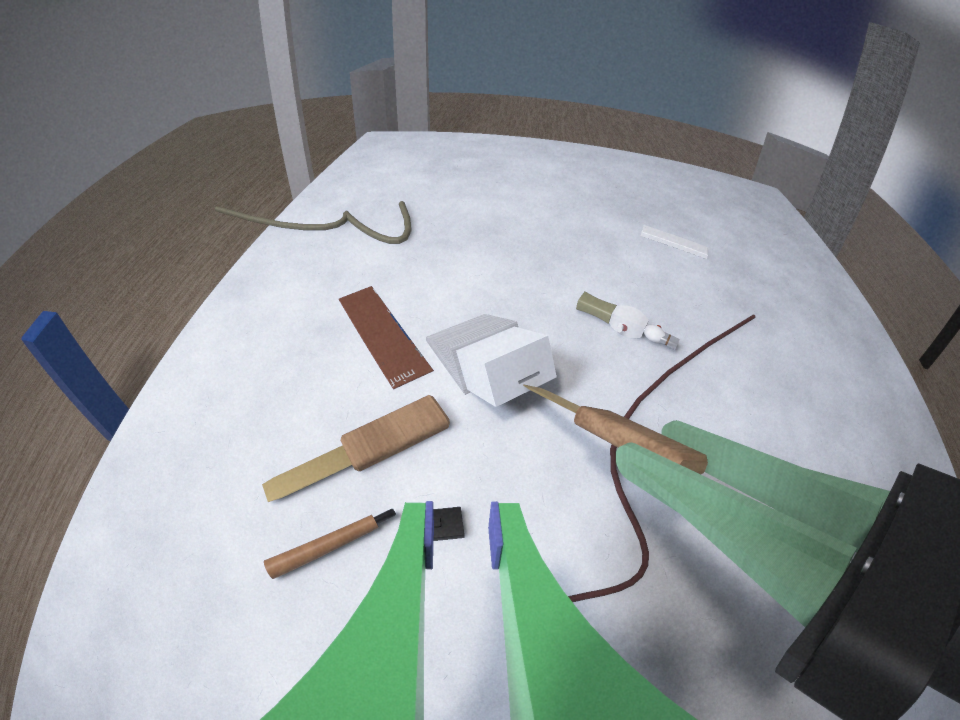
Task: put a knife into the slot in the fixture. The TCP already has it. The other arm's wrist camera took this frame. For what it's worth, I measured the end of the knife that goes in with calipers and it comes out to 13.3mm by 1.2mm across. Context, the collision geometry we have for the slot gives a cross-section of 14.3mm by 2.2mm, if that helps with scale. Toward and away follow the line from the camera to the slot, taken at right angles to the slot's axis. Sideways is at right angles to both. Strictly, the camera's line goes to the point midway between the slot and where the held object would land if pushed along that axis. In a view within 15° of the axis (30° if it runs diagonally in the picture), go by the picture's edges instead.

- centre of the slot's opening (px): (529, 377)
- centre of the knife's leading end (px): (531, 386)
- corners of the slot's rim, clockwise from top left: (518, 380), (539, 370), (540, 374), (519, 384)
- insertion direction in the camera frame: [-0.45, -0.20, 0.87]
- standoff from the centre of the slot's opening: 0 mm
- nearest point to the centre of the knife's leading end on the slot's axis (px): (529, 377)
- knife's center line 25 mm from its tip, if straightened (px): (559, 399)
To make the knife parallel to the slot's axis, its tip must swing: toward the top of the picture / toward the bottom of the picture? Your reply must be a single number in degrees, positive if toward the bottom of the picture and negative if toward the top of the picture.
1.1
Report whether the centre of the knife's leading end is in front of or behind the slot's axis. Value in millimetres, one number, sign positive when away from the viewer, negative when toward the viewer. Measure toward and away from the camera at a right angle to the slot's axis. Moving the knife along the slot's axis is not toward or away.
4
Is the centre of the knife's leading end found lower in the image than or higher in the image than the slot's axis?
lower
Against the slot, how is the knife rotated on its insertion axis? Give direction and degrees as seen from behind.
Clockwise 33.5°
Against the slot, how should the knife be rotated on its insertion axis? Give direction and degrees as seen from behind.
Anticlockwise 33.5°
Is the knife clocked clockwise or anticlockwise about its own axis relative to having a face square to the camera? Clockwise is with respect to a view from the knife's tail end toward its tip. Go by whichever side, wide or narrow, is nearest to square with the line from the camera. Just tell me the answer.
anticlockwise
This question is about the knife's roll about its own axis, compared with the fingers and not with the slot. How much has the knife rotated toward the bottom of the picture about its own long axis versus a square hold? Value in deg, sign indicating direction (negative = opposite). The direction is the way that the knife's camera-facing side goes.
-25.4
